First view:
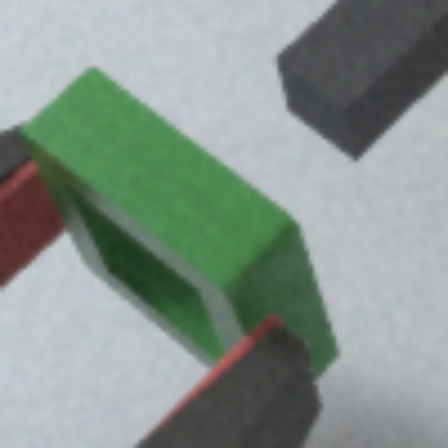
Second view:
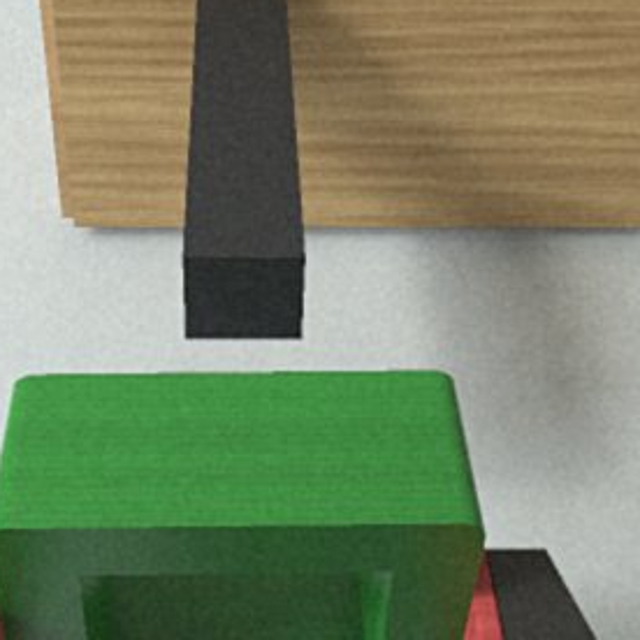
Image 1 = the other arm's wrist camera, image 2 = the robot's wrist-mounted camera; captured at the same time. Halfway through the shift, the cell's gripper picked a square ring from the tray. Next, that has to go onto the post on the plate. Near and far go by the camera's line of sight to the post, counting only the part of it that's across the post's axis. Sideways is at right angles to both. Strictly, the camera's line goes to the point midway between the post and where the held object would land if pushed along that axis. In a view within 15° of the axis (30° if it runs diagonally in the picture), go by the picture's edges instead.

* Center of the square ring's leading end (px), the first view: [218, 212]
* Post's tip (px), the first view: [315, 110]
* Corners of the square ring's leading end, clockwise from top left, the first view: [87, 59], [300, 220], [343, 358], [150, 205]
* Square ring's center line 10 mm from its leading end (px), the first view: [157, 273]
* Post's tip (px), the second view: [243, 300]
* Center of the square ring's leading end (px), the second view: [234, 494]
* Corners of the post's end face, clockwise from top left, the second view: [182, 257], [305, 257], [302, 340], [184, 340]
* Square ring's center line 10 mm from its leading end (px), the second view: [235, 633]
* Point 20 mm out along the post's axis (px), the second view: [245, 516]
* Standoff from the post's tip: 16.2 mm
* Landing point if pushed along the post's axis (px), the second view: [234, 325]
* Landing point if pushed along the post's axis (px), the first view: [314, 122]
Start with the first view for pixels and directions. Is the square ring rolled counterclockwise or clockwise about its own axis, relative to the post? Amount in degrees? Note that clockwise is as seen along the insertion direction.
0 degrees
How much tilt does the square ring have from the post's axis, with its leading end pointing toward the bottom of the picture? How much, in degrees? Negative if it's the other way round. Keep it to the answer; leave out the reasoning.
-1
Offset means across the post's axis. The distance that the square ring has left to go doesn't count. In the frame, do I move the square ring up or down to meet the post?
up
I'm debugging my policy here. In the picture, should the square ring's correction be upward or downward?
Upward
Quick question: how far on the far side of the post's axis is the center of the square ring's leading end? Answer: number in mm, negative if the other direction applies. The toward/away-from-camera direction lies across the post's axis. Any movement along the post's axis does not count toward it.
+3.7
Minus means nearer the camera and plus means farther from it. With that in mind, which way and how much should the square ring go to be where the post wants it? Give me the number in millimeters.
-3.7 mm
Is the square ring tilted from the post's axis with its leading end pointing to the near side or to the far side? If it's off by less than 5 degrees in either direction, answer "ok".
ok
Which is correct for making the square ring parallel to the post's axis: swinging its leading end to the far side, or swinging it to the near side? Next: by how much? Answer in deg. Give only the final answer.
1 degree to the far side
